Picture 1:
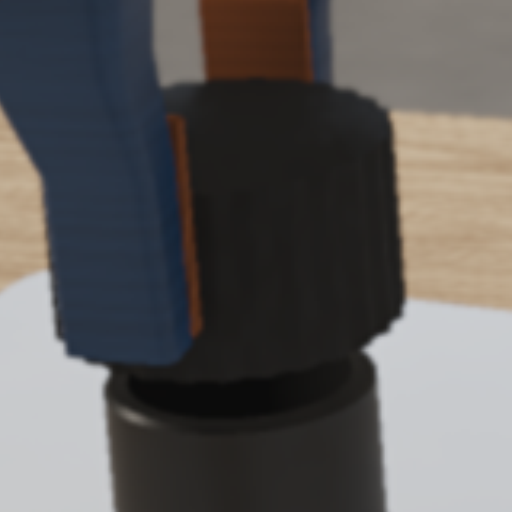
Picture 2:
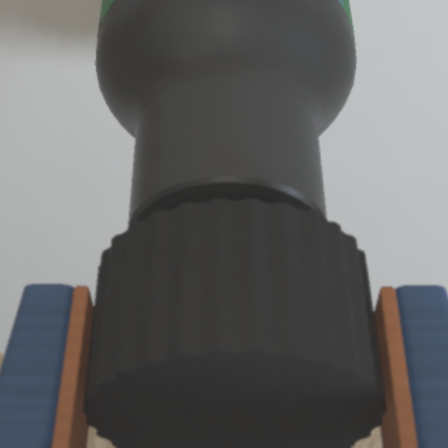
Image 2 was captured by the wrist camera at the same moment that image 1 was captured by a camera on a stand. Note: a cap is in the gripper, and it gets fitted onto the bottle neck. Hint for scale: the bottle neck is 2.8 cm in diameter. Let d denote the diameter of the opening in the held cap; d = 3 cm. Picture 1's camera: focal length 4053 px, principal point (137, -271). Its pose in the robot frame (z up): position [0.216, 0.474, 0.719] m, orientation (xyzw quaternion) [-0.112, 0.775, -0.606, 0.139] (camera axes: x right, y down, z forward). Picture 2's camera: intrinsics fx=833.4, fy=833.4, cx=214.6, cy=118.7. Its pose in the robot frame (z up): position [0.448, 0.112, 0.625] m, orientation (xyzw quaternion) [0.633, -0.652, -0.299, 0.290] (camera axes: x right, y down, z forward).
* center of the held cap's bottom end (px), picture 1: (230, 313)
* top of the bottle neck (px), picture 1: (239, 374)
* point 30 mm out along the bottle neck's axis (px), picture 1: (217, 92)
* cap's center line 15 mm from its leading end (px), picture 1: (218, 172)
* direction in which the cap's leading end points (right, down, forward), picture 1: [0.08, 0.97, 0.22]
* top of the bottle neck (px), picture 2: (227, 239)
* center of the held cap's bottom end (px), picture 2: (232, 276)
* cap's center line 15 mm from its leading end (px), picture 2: (234, 384)
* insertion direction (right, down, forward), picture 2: [0.00, -0.76, 0.65]
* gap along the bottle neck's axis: 6.3 mm
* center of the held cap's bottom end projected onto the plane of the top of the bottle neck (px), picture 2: (232, 236)
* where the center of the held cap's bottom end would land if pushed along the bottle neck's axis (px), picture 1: (234, 371)
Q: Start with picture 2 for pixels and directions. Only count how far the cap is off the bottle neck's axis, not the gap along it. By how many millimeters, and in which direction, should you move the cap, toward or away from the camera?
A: 0.7 mm away from the camera
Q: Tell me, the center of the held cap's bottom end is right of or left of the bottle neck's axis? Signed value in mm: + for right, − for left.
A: 0.6
